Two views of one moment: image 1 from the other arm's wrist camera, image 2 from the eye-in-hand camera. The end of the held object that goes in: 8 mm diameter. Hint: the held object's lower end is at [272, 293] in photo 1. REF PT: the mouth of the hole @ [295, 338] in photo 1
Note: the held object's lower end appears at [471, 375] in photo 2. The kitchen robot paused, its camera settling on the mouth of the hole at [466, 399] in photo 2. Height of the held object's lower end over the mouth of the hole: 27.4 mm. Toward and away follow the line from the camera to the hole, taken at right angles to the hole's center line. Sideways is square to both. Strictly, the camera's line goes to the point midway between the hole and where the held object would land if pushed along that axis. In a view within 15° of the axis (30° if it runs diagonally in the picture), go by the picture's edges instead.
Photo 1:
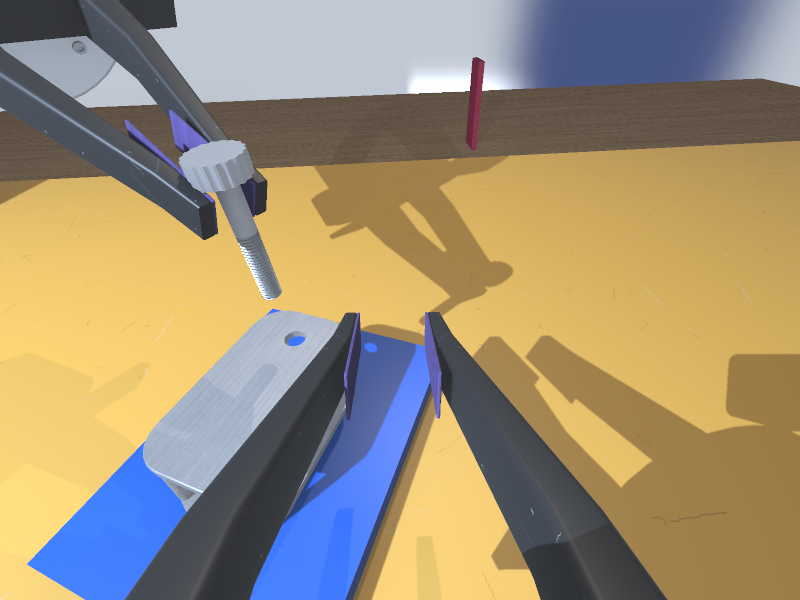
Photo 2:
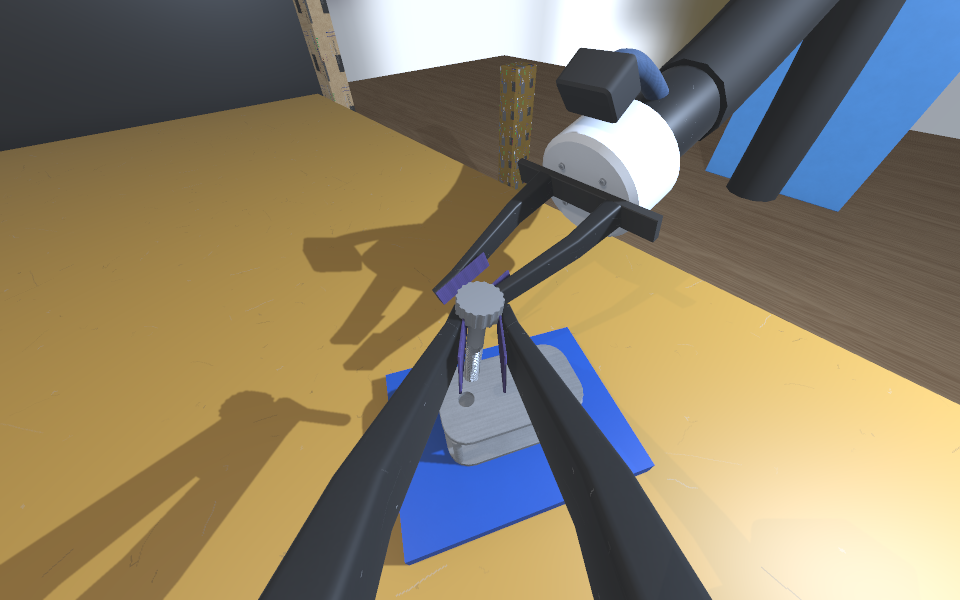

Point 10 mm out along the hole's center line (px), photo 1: [290, 321]
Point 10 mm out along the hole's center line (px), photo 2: [465, 390]
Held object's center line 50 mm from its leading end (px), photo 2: [479, 309]
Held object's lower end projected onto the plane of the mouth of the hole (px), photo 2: [473, 400]
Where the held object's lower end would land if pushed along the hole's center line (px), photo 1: [286, 342]
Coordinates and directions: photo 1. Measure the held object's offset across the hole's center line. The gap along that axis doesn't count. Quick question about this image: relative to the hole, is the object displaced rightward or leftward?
It's displaced leftward.
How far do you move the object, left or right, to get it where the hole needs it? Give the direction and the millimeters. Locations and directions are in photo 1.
3.9 mm right
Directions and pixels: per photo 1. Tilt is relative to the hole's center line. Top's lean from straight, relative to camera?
4° toward the camera.
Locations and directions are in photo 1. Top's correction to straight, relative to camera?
4° away from the camera.
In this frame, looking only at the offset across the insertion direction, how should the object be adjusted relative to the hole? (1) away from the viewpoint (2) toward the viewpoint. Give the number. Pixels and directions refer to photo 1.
1
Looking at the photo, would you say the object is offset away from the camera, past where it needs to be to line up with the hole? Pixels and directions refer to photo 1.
No
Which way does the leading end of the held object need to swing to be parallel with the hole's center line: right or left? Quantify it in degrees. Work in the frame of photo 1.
Left, 5°
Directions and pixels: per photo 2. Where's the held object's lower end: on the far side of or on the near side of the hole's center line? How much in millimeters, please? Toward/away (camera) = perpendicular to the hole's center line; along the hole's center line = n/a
Near side, 1.4 mm
